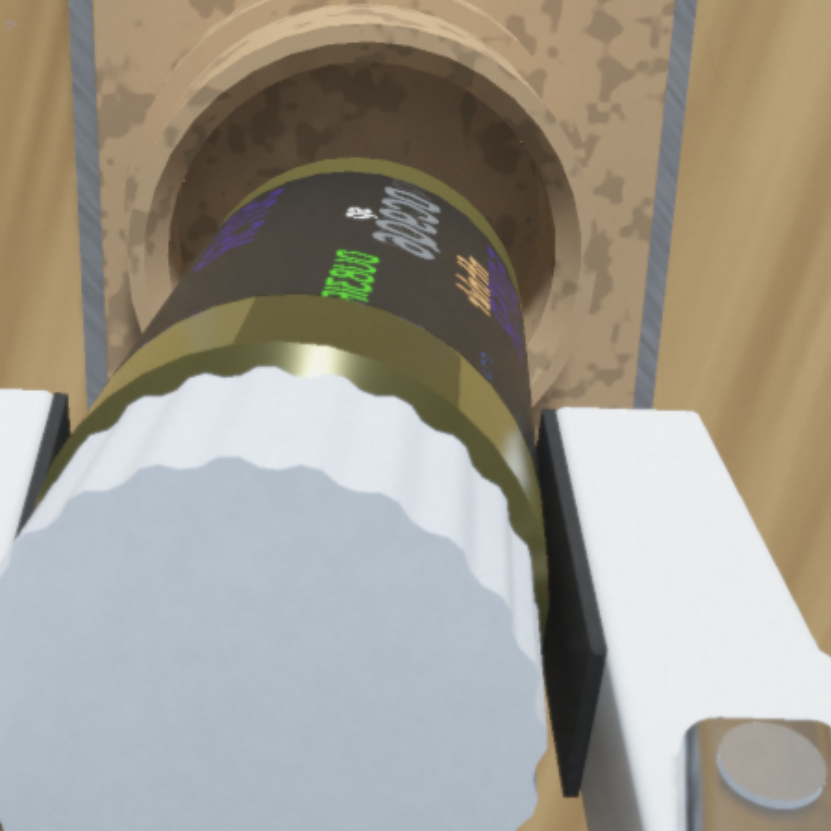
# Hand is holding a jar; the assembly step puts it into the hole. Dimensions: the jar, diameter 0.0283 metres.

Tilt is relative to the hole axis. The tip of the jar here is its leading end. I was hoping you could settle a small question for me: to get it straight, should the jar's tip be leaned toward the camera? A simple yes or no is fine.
Yes

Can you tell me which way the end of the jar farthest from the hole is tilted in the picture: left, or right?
Left

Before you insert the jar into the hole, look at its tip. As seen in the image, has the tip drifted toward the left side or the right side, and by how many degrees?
The right side, 6 degrees

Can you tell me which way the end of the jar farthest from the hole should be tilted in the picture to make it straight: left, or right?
Right

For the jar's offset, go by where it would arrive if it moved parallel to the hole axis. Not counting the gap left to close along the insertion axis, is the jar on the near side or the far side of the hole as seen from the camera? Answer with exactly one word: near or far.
far

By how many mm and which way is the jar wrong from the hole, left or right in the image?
1 mm left

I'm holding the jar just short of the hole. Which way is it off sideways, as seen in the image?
Left.
